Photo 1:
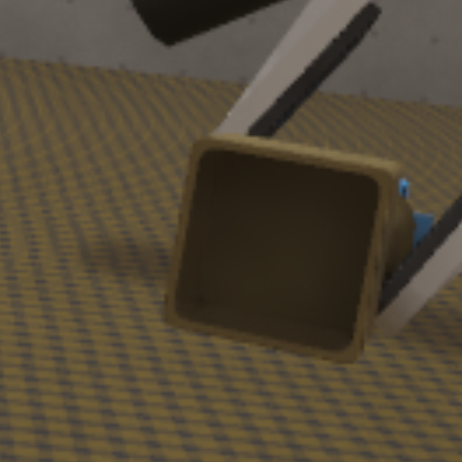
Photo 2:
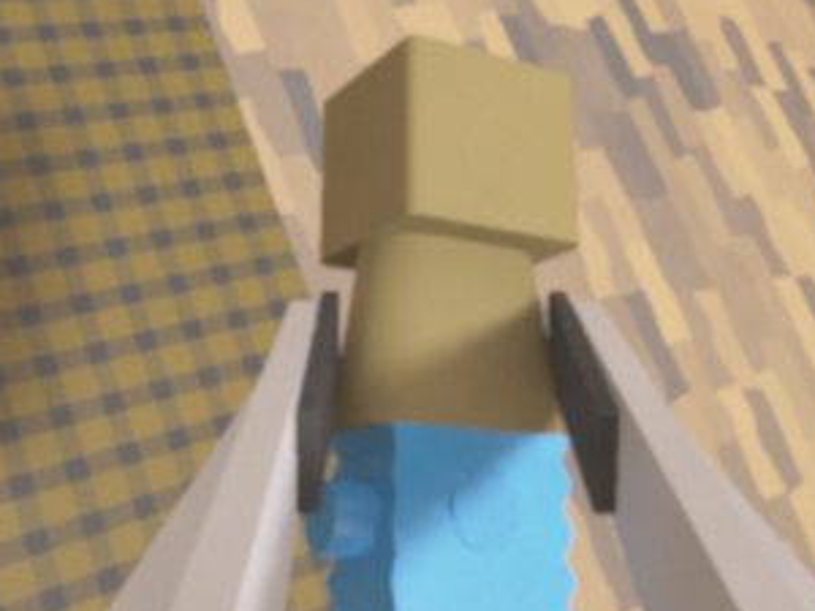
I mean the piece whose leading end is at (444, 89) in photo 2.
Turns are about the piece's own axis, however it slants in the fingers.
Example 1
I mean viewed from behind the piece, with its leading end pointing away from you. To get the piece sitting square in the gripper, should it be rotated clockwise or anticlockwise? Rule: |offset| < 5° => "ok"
Anticlockwise

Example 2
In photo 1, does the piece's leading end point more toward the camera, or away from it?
Toward

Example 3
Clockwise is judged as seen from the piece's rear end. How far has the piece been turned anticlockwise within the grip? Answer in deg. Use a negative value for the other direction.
-30

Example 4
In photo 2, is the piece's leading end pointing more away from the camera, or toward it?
Away

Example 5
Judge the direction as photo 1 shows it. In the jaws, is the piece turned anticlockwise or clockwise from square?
Anticlockwise

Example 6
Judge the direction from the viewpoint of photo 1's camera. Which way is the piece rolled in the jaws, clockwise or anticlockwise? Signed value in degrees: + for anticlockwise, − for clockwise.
30
